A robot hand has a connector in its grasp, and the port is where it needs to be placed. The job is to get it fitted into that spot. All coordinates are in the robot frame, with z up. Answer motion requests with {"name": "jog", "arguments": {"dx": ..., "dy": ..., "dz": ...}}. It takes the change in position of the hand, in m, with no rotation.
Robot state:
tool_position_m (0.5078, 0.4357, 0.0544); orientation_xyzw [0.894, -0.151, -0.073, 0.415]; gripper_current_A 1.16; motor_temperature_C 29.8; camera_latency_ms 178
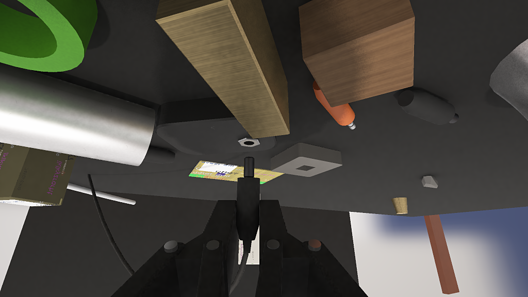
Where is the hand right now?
(0.5078, 0.4357, 0.0544)
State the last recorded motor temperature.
29.8 C
